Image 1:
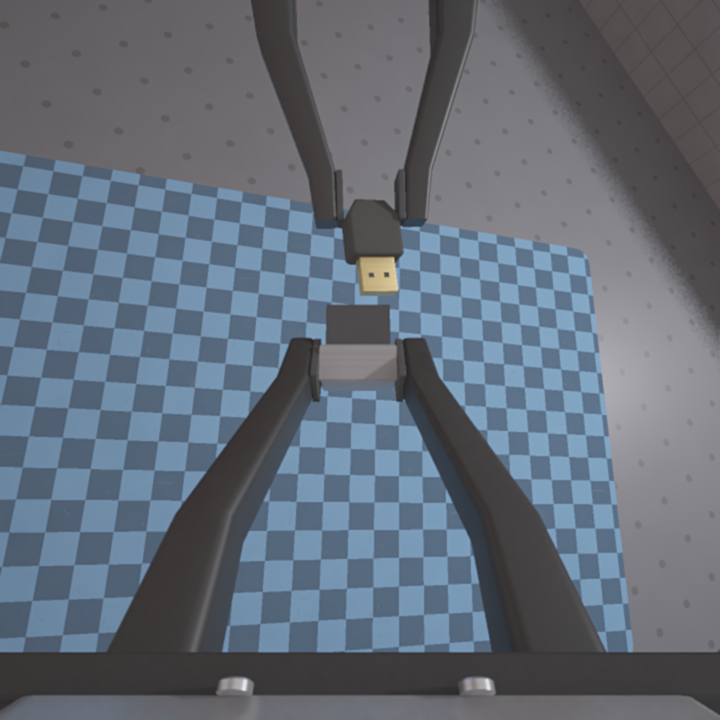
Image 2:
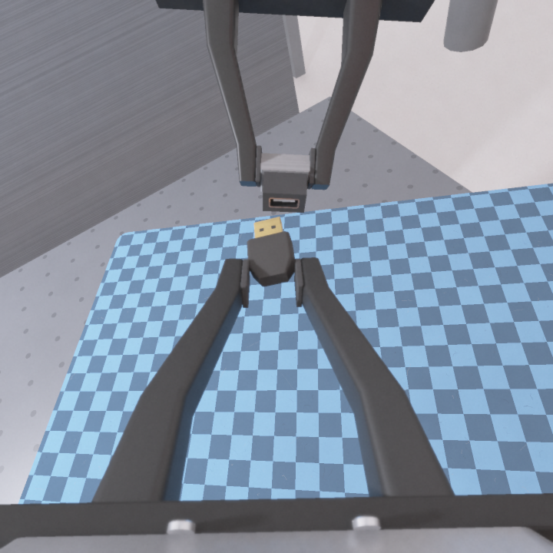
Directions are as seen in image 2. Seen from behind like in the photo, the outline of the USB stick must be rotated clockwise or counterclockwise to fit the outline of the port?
clockwise

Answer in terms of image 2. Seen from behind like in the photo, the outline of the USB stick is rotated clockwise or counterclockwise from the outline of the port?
counterclockwise

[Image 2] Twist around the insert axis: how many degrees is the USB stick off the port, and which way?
16°, counterclockwise

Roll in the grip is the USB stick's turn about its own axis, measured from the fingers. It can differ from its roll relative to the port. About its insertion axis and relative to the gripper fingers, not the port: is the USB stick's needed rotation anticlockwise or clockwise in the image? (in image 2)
clockwise

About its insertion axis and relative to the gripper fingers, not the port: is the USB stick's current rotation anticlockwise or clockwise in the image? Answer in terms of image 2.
anticlockwise

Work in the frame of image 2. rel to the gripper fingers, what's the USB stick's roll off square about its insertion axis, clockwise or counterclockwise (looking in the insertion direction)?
counterclockwise

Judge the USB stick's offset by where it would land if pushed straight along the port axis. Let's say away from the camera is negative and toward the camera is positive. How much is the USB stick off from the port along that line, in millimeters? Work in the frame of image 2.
-4.2 mm

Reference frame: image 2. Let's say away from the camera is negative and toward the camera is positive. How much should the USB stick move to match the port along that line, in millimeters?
+4.2 mm

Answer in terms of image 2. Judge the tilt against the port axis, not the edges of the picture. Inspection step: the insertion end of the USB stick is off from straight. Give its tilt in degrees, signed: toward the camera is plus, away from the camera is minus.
-7°

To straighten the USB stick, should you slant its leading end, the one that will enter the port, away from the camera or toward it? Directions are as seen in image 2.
toward

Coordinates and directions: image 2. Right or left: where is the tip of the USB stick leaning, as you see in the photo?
left

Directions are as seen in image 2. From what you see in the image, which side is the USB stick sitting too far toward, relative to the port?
The left

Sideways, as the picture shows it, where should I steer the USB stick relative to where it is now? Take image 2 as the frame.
Further right

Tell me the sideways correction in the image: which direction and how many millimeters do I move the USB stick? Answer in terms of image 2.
Right, 6.9 mm
